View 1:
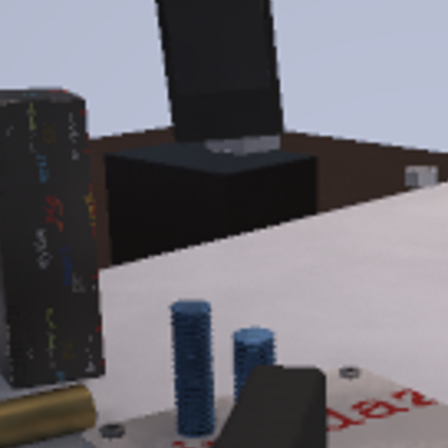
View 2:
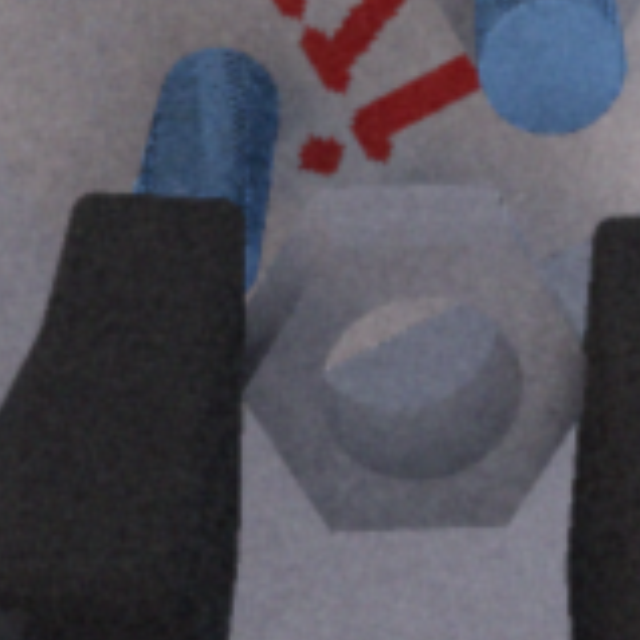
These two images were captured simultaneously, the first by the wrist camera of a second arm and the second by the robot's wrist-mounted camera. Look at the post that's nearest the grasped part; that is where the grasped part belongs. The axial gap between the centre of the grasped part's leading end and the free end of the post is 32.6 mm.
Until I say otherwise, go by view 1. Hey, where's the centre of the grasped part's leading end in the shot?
(242, 142)
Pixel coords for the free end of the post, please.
(253, 333)
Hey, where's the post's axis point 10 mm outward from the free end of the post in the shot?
(251, 279)
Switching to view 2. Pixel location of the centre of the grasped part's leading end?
(401, 322)
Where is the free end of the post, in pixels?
(552, 69)
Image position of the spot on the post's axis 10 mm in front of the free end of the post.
(559, 133)
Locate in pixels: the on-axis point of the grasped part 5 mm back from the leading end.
(416, 371)
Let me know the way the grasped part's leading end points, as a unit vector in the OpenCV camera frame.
[-0.04, -0.38, 0.92]
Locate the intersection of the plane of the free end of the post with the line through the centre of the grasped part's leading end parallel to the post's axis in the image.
(407, 78)
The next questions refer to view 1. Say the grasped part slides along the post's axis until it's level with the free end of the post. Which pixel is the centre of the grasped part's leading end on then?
(248, 321)
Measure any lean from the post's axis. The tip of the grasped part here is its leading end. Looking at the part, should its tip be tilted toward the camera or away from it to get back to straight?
toward
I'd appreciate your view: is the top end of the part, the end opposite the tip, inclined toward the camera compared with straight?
Yes
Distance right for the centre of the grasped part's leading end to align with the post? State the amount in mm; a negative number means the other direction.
+0.8
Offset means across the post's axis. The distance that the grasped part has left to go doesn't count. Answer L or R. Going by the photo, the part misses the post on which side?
L
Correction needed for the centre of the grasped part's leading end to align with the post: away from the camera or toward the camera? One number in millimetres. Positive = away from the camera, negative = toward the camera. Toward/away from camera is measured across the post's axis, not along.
-7.6
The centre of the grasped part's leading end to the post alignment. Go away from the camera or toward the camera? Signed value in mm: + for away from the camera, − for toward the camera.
-7.6
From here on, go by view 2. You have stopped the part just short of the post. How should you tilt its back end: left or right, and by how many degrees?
Left, 7°
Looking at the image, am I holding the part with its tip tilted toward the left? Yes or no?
Yes
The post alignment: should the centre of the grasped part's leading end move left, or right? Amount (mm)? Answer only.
7.7 mm right
